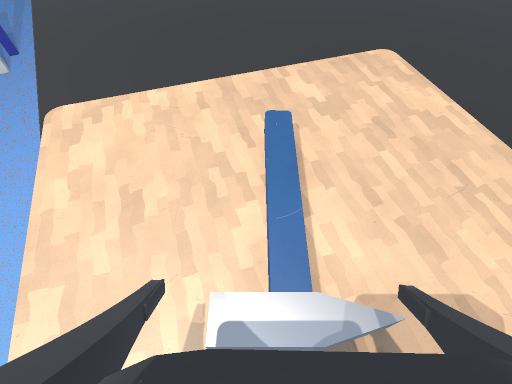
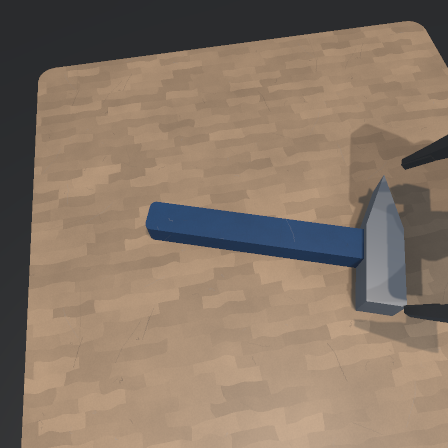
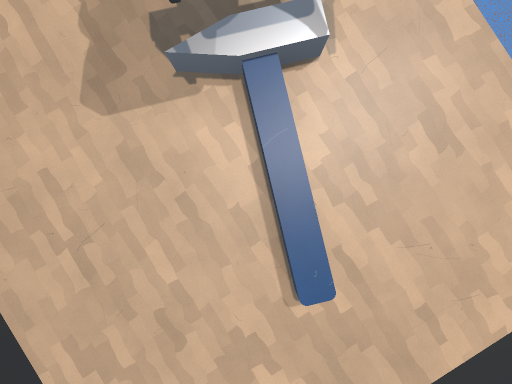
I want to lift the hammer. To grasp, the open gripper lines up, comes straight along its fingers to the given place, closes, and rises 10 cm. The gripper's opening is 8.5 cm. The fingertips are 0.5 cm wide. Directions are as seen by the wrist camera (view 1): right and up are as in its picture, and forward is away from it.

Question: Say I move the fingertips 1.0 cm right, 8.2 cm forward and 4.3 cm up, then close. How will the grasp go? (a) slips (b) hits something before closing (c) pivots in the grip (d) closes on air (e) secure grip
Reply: a

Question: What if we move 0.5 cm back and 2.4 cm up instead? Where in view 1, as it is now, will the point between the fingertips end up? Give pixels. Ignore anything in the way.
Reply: [282, 222]

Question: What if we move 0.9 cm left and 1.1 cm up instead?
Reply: [258, 259]

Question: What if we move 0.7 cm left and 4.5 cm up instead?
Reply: [262, 165]

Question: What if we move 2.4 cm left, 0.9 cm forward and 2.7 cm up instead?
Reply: [219, 211]
